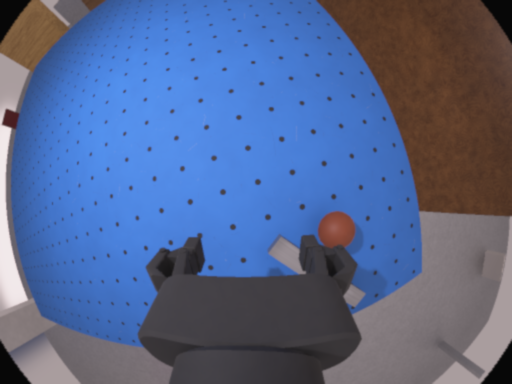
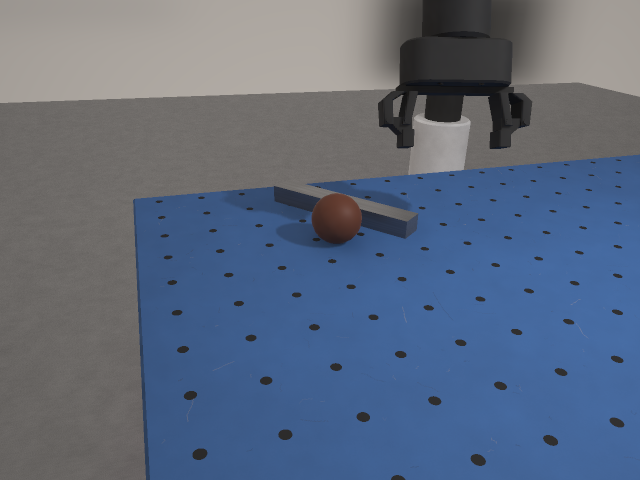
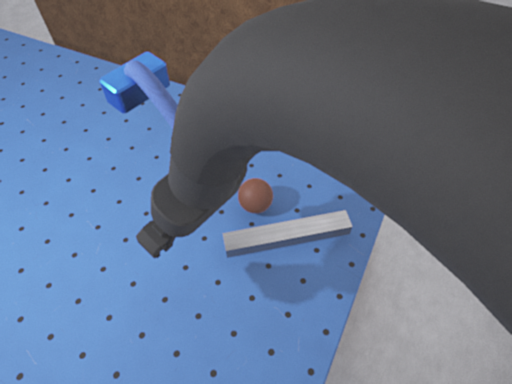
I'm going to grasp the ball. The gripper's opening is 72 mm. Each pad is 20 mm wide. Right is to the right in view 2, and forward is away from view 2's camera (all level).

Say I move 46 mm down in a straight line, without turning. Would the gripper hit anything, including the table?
No.
